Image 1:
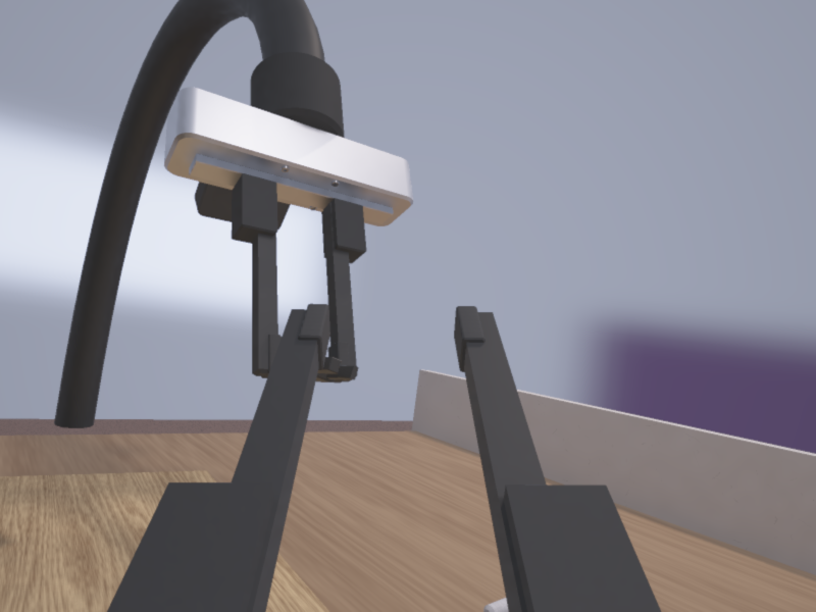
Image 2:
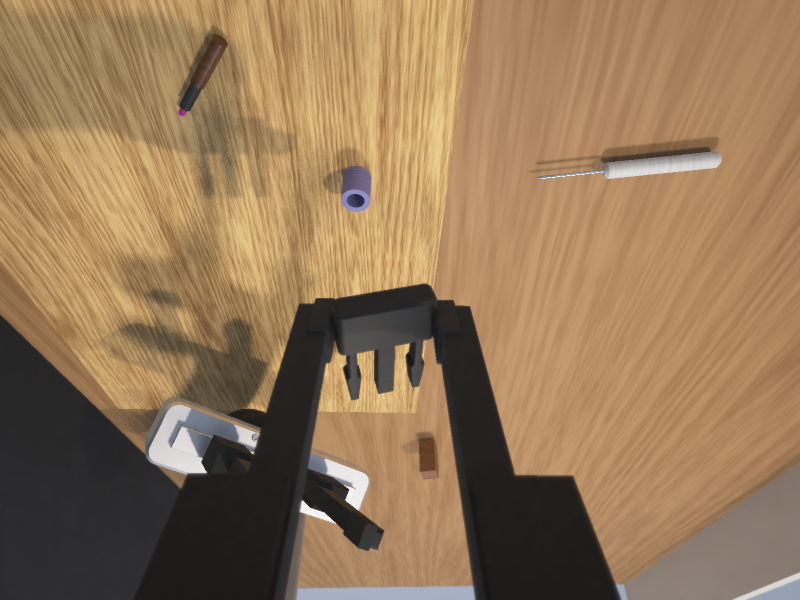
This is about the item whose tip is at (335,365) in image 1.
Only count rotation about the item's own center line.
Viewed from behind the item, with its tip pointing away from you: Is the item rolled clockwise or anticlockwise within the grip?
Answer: anticlockwise
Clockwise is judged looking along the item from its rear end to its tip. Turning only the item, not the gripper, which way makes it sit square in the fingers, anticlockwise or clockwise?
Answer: clockwise
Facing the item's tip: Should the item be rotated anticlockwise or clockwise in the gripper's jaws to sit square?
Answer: anticlockwise
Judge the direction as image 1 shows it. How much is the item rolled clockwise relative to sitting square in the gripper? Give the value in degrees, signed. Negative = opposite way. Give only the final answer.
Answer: 15
